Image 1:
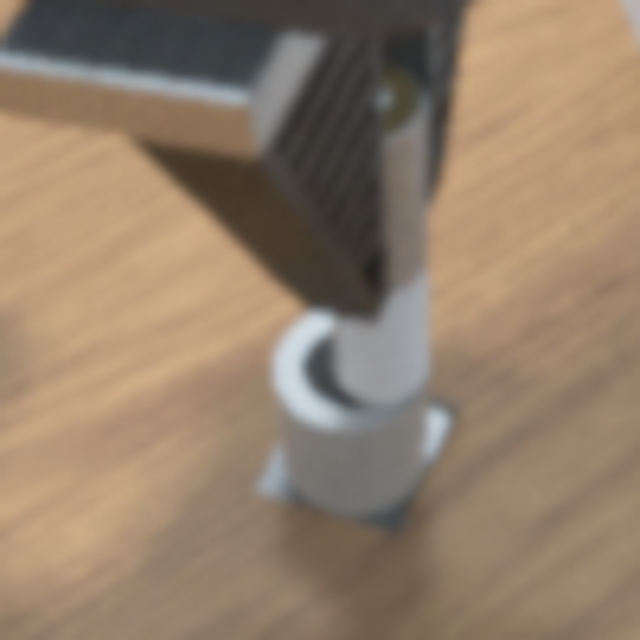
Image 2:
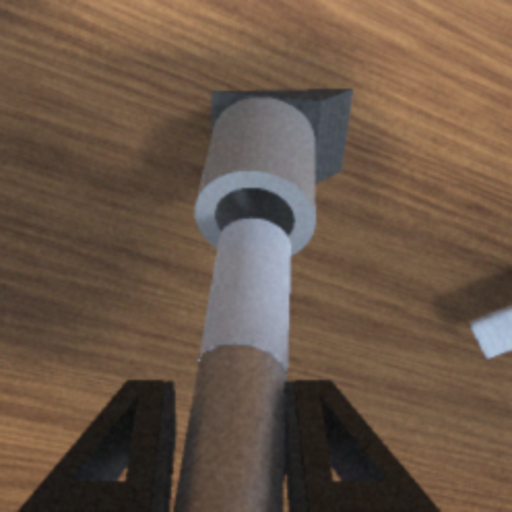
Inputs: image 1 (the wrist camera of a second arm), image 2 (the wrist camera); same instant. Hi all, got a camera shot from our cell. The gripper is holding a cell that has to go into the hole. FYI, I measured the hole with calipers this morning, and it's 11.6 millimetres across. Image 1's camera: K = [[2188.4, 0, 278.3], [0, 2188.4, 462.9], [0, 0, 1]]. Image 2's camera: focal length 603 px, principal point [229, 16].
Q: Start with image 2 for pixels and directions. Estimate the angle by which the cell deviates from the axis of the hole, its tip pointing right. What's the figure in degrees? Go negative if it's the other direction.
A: -0.4
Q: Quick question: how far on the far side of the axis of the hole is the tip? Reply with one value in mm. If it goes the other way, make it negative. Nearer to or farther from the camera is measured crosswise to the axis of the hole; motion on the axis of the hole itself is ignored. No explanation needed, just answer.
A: +3.7
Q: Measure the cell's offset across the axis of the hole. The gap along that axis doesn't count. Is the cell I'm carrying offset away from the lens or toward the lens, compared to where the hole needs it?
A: It's offset away from the lens.
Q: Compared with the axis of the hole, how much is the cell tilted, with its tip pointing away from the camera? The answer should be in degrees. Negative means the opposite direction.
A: +1.1
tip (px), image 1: [382, 367]
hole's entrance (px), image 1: [351, 366]
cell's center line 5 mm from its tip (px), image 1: [381, 341]
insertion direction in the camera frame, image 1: [0.05, 0.54, 0.84]
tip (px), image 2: [254, 243]
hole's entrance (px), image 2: [254, 218]
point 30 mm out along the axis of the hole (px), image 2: [229, 438]
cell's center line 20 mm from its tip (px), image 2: [241, 375]
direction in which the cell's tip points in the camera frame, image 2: [0.11, -0.42, 0.90]
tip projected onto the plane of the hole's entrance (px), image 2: [255, 237]
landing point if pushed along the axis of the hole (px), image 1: [382, 373]
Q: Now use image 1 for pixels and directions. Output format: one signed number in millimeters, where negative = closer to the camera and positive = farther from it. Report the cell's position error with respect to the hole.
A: -1.1
